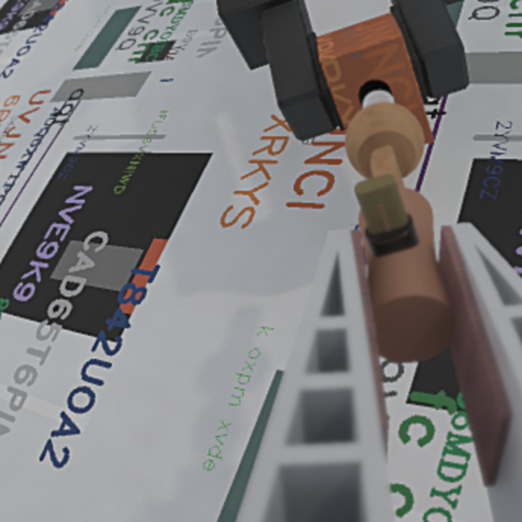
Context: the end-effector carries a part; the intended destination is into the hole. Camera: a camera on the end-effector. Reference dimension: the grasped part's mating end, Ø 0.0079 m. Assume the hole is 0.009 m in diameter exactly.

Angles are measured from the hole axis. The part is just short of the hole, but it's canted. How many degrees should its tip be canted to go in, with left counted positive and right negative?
+3°
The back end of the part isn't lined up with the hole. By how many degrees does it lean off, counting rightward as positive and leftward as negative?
-3°
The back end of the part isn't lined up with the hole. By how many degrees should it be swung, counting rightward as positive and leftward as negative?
+3°
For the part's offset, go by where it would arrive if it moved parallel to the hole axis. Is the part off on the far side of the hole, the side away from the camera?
No
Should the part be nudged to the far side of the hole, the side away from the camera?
Yes
